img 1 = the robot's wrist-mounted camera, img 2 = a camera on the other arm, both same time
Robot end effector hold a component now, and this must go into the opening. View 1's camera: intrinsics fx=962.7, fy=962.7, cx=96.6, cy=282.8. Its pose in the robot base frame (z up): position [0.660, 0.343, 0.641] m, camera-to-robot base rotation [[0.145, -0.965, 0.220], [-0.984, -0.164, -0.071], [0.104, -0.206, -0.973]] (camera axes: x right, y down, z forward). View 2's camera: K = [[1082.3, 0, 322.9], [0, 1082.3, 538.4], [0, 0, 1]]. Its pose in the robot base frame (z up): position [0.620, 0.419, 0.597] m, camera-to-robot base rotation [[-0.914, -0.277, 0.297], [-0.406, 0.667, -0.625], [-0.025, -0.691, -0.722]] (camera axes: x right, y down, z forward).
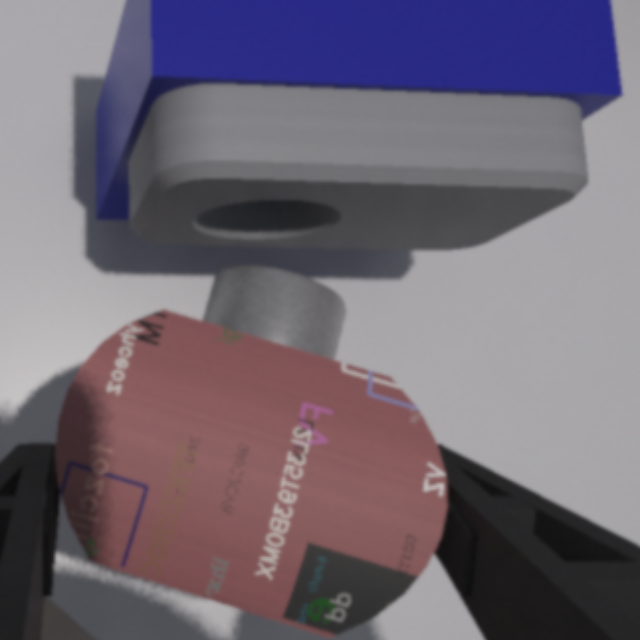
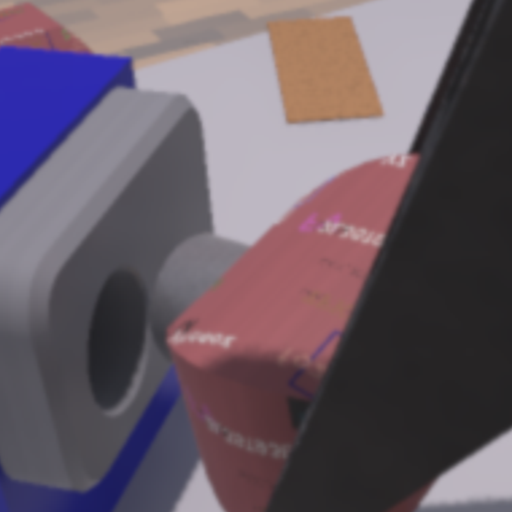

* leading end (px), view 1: (280, 290)
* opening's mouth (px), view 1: (265, 221)
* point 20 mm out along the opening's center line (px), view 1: (271, 347)
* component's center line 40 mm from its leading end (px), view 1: (207, 568)
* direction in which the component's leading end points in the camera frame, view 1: [0.29, -0.92, 0.26]
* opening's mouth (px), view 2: (120, 341)
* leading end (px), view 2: (191, 299)
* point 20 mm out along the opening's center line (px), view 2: (244, 360)
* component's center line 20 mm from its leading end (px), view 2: (307, 338)
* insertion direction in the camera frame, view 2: [-0.96, -0.18, 0.20]
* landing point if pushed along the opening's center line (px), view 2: (105, 287)
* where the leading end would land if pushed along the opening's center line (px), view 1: (276, 201)

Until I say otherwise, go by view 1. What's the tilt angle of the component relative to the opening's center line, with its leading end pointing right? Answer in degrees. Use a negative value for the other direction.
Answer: 16

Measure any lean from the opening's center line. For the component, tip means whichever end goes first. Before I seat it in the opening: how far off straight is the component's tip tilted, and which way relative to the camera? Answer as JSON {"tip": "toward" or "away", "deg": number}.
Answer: {"tip": "away", "deg": 7}

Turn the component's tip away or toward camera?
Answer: toward

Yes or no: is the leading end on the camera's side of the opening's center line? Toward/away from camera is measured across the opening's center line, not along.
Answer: yes

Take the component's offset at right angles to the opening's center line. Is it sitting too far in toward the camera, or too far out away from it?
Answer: Too far in toward the camera
